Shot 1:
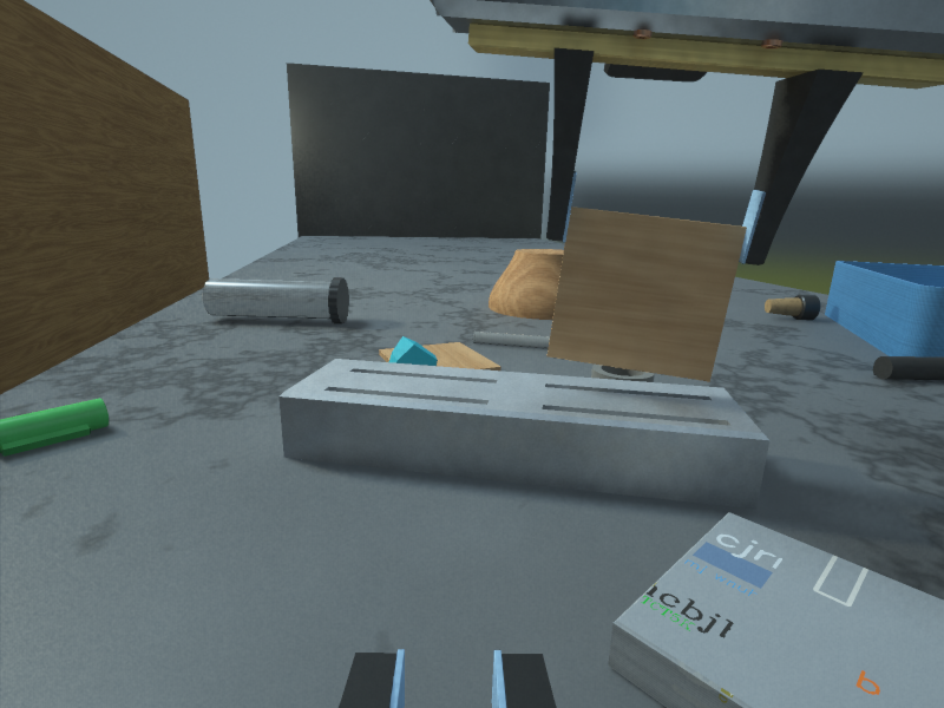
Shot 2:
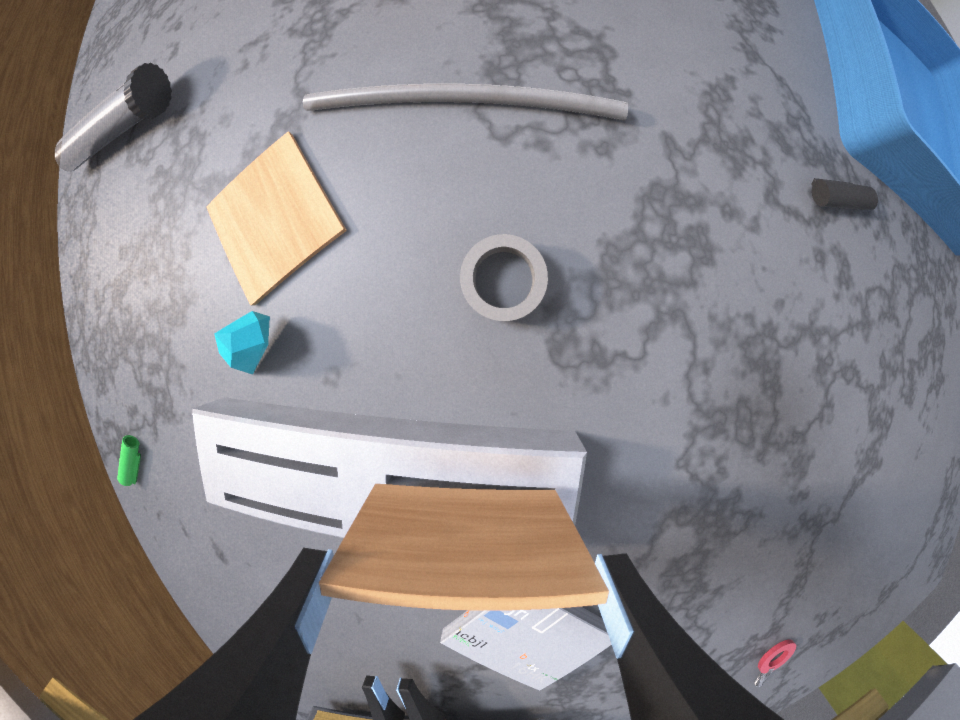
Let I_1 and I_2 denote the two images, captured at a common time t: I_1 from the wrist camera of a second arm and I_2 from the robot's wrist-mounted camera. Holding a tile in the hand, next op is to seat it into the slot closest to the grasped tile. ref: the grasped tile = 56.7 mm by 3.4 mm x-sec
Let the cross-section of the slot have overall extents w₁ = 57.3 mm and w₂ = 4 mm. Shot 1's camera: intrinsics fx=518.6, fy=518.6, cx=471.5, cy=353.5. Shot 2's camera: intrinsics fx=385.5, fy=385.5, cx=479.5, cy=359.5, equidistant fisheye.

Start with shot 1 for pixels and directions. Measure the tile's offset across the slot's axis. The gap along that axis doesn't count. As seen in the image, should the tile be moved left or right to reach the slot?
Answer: Right
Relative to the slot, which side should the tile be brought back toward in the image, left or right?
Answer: Right
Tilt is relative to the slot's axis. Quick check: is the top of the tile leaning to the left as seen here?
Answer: No.
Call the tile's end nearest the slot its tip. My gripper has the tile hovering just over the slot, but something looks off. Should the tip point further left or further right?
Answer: Further right.
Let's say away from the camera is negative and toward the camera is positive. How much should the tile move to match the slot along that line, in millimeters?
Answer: +2.1 mm
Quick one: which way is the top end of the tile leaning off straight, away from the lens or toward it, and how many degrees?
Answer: Away from the lens, 4°
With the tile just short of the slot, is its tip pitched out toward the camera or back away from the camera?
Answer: Out toward the camera
